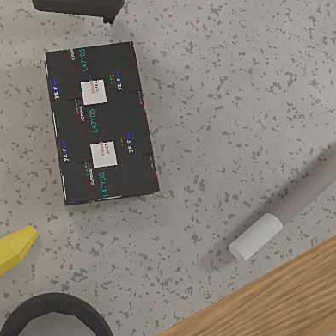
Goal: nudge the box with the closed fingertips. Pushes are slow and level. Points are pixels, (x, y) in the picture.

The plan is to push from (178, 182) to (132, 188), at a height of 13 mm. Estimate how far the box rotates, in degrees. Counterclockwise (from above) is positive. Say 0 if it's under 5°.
-13
